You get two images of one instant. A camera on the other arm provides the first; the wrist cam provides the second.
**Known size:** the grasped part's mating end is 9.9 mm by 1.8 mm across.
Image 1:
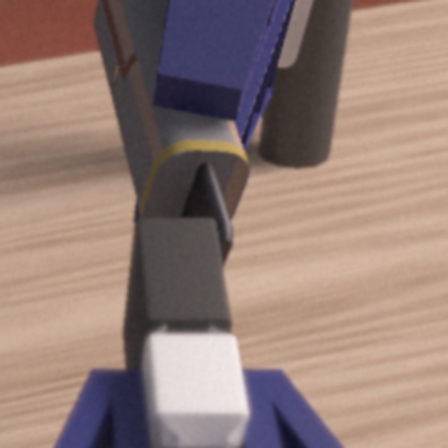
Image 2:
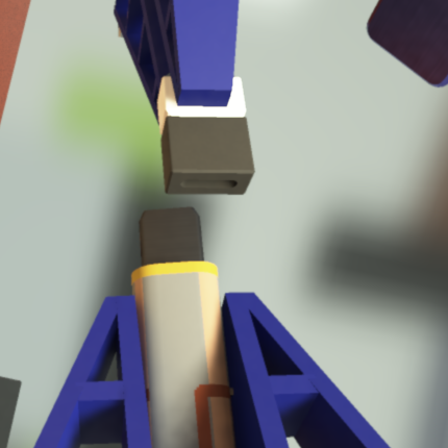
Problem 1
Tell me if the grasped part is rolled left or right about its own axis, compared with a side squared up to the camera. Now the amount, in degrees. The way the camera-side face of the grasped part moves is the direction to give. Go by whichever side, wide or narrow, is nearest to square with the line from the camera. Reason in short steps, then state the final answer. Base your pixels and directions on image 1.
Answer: Across its tip, its midline runs from (209, 268) to (223, 269)
Square to the camera, that would run from (209, 271) to (223, 266)
So it's rolled about 28° right
Final answer: Right, 28°

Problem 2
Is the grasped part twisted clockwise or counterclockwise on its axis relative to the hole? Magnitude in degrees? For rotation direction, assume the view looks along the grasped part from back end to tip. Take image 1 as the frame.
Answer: Counterclockwise, 8°

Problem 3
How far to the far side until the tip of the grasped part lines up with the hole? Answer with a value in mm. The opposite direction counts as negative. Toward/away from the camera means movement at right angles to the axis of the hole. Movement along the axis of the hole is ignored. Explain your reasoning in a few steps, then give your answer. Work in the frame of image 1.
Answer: Image 1: tip at (216, 268), hole at (165, 277)
Image 2: tip at (168, 210), hole at (209, 183)
Let g be the gap along the axis, d the offset away from image 1's camera, and s the offset to the right in image 1
s ≈ 5.1 mm
In image 1 it looks 0.2 mm out along the axis: 0.71 g - 0.7 d + 0.02 s = 0.2
In image 2 it looks -6.9 mm across the axis (right is positive): -0.87 d + 0.49 s = -6.9
Solving: g = 10.8 mm, d = 10.8 mm
Final answer: -10.8

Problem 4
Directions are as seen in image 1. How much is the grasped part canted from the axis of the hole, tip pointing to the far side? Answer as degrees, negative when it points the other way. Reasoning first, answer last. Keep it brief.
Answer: Tip at (216, 268)
50 mm back along its center line: (138, 7)
If it were straight, that would be at (174, 11)
The difference has a component of 13.1 px to the near side
At about 6.61 px/mm, that's 13.1 / 6.61 = 2.0 mm
Its back end leans asin(2.0 / 50) = 2° that way, so its tip points to the far side
Final answer: 2

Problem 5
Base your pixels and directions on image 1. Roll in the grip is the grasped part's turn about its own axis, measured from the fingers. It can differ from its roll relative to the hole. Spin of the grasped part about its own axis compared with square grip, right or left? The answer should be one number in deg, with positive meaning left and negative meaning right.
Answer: -6

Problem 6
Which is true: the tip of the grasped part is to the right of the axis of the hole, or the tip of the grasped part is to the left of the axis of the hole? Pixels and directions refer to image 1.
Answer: Right

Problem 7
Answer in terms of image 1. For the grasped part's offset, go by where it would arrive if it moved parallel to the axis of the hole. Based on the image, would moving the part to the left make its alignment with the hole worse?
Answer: No

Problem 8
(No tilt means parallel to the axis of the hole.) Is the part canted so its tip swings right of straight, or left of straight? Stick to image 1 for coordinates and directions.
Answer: Right
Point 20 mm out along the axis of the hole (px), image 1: (149, 143)
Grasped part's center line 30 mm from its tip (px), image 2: (183, 392)
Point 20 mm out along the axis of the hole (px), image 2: (220, 281)
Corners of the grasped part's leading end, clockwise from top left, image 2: (143, 210), (193, 206), (193, 210), (143, 214)
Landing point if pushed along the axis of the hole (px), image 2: (163, 156)
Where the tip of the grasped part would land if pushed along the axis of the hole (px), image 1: (229, 344)
